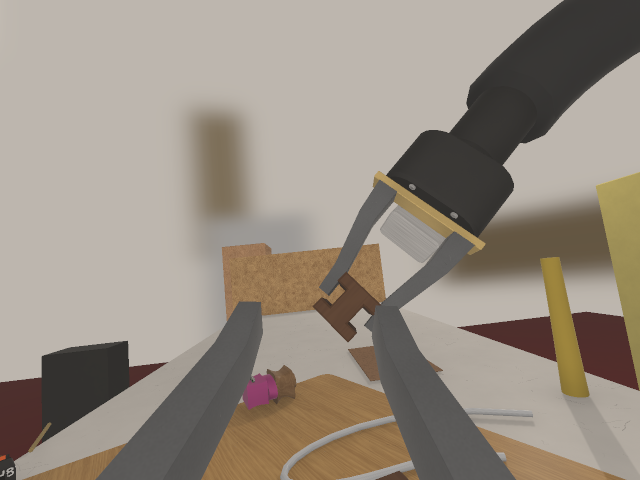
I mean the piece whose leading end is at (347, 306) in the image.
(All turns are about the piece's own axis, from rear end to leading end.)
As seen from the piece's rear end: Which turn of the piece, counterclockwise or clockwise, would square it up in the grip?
Clockwise
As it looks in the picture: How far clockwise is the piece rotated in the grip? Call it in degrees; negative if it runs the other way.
5
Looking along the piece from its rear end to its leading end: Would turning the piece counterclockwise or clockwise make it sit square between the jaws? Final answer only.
Clockwise
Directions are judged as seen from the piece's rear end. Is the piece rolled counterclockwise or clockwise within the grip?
Counterclockwise
